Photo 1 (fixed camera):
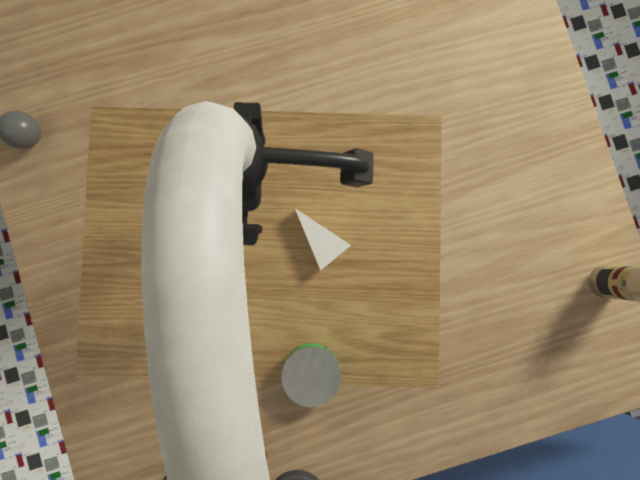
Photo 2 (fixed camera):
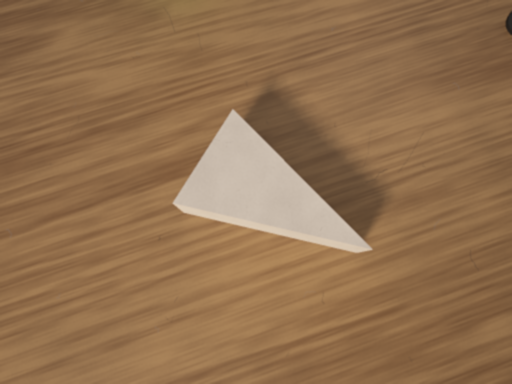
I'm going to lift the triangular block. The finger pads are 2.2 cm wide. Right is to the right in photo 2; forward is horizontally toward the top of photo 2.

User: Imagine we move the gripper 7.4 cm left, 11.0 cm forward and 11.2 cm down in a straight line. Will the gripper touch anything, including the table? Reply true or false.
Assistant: false
